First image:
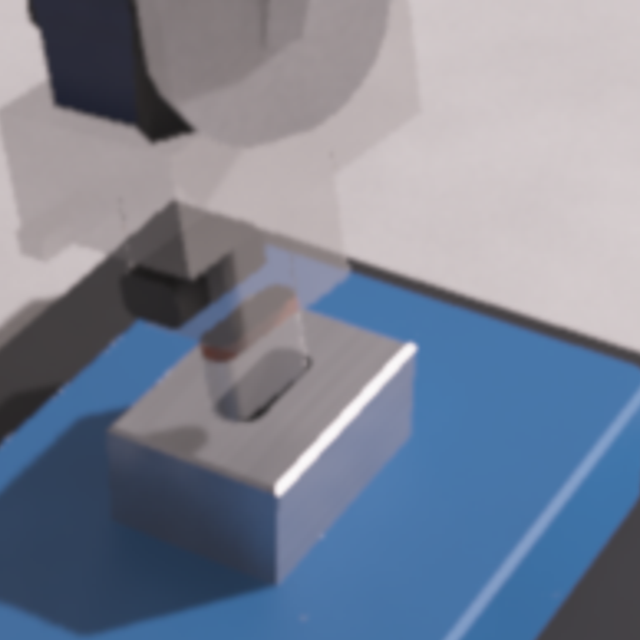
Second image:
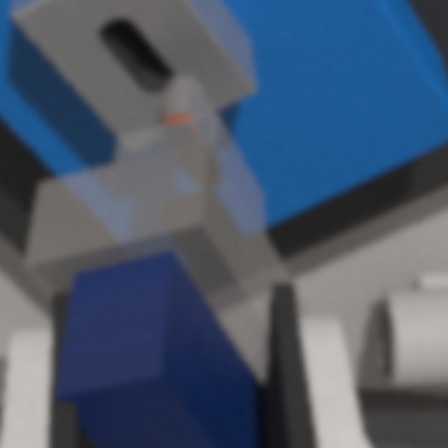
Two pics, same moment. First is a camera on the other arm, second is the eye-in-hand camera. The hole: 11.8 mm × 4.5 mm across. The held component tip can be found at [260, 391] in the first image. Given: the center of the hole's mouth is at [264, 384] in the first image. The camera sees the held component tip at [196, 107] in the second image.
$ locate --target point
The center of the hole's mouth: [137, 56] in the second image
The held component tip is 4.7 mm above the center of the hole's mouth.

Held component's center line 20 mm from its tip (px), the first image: [227, 183]
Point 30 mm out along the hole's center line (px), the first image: [264, 86]
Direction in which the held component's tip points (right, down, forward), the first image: [0.14, 0.84, 0.53]
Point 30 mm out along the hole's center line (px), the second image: [148, 248]
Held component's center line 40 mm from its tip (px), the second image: [172, 412]
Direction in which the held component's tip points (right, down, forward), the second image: [0.06, -0.74, 0.68]
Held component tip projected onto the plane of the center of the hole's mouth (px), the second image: [194, 80]
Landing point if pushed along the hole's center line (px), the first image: [260, 435]
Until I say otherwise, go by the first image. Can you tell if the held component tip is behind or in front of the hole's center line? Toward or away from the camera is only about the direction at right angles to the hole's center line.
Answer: In front
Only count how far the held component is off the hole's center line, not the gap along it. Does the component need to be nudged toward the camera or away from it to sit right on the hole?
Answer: Away from it
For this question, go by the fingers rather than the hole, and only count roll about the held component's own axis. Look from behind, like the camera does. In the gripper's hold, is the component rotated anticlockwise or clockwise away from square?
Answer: It's rotated anticlockwise by 24 degrees.
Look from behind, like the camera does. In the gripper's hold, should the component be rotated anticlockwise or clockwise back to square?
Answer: It should be rotated clockwise by 24 degrees.
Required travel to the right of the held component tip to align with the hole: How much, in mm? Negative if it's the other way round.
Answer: 0.4
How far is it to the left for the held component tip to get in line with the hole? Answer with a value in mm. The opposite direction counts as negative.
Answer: -0.4
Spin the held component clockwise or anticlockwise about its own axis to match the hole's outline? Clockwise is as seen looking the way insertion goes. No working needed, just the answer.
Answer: Anticlockwise
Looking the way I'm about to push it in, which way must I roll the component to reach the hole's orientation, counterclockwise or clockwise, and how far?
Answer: Counterclockwise, 8°.
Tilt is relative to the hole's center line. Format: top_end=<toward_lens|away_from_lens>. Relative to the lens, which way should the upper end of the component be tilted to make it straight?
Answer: top_end=toward_lens
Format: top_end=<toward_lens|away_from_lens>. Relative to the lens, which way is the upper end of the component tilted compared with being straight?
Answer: top_end=away_from_lens
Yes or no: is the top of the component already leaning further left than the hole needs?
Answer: yes
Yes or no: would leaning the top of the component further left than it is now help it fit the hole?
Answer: no
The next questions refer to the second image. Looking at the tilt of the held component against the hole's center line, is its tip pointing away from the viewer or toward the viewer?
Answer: Toward
